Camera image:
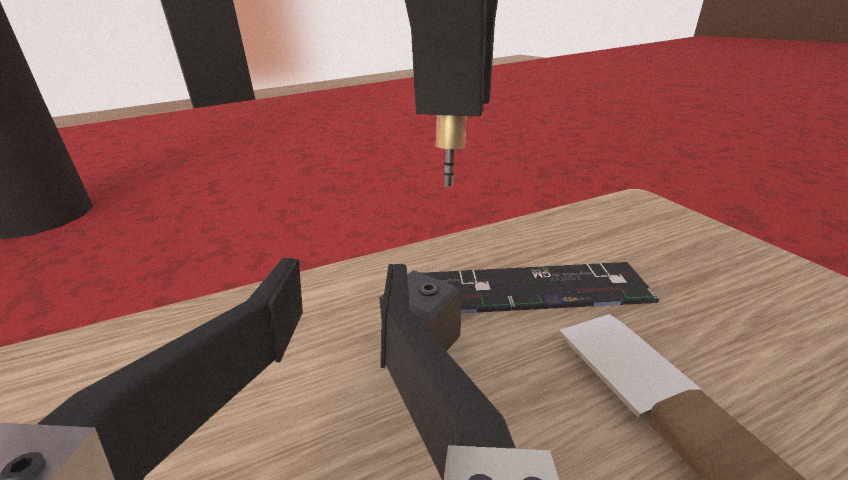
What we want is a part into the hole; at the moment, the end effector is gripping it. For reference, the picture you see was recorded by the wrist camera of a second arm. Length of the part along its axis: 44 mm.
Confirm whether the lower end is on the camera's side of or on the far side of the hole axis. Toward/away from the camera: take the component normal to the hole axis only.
far side
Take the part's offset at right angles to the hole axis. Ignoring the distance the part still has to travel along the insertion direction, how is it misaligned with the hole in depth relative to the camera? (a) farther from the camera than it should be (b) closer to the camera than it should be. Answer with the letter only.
a
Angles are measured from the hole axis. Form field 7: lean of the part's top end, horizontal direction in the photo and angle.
Right, 3°
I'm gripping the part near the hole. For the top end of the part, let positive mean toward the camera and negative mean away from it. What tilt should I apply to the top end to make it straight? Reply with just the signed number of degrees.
9
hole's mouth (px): [428, 287]
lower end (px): [448, 186]
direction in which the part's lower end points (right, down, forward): [-0.02, 0.93, 0.37]
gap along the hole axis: 44.0 mm
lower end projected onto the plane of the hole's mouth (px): [447, 285]
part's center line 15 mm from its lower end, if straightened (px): [448, 145]
